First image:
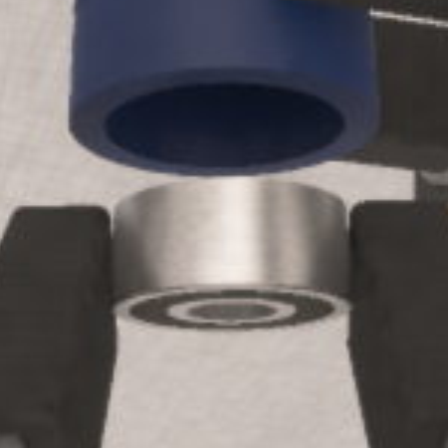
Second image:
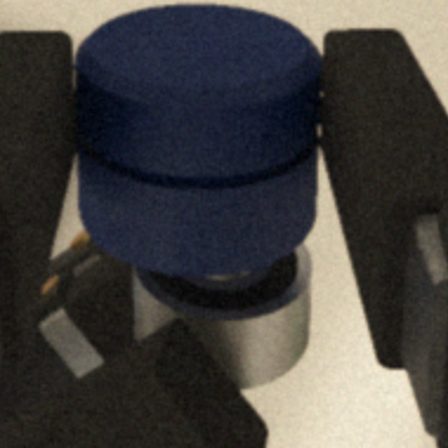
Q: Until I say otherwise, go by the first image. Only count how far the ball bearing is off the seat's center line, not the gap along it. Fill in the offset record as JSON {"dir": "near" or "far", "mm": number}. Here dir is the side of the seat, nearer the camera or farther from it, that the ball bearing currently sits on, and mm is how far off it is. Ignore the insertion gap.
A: {"dir": "far", "mm": 3.9}
